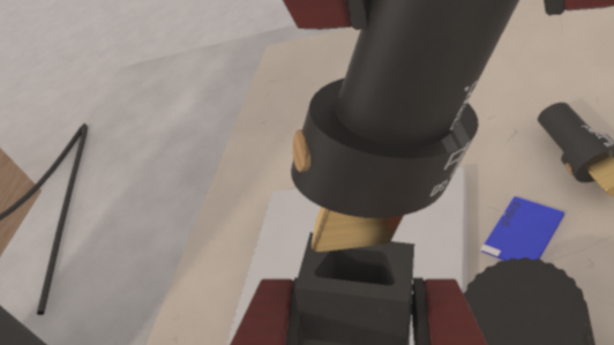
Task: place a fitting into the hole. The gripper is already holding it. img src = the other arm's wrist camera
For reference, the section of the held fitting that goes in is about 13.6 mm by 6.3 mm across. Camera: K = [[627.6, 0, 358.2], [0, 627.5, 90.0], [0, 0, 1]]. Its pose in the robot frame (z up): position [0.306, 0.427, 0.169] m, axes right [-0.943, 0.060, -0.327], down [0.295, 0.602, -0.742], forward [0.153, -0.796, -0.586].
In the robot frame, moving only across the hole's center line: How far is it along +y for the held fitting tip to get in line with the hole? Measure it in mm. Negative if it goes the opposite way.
-4

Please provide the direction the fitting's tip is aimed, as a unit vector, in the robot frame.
[0.56, -0.08, -0.83]

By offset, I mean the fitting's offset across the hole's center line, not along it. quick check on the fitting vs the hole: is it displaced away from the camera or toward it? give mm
toward the camera, 4 mm

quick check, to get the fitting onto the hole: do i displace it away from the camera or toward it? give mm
away from the camera, 4 mm

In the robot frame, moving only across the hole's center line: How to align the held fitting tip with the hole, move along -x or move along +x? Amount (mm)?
-x, 1 mm

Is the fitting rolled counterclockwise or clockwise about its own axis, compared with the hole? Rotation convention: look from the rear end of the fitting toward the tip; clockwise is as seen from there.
Counterclockwise

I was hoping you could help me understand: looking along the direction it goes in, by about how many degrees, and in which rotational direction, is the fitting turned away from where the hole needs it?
26.7° counterclockwise

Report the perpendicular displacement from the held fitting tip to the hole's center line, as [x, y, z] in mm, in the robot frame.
[-1.3, -4.1, -0.4]

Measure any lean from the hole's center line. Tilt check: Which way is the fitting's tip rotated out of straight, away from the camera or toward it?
The tip is rotated 4.3° away from the camera.

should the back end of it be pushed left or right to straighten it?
left

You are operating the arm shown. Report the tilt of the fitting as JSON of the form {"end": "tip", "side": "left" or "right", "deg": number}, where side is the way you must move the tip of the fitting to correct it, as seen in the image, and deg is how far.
{"end": "tip", "side": "right", "deg": 16.0}

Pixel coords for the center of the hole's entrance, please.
(356, 265)

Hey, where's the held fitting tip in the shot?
(347, 232)

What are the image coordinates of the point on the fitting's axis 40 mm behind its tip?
(429, 37)

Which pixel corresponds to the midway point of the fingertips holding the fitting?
(456, 1)

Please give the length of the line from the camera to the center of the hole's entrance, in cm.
11.7 cm

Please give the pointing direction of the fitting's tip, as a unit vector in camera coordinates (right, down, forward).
[-0.26, 0.73, 0.63]

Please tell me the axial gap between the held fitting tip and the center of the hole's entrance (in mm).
14 mm

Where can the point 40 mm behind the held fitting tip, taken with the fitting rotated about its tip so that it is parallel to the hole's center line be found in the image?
(336, 17)

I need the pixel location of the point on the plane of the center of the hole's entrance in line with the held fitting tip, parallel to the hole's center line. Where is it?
(349, 284)
